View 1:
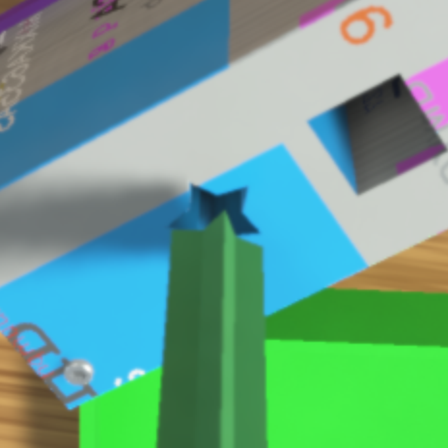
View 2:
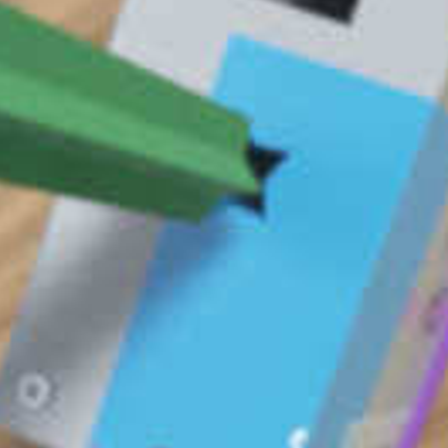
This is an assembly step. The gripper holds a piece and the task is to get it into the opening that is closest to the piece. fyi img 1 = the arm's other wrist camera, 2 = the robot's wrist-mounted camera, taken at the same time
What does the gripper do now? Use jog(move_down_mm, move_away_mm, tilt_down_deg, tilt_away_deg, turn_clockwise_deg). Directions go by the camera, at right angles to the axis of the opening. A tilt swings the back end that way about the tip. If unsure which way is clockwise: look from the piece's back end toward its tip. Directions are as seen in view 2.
jog(0.0, 0.0, 0, 0, 28)
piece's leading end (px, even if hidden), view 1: (214, 247)
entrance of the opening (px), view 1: (215, 218)
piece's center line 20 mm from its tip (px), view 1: (211, 352)
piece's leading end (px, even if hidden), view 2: (212, 164)
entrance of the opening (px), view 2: (233, 171)
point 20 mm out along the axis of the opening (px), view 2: (160, 146)
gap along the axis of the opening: 6.4 mm
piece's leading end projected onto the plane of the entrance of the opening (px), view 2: (233, 171)
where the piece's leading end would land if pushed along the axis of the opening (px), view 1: (215, 218)
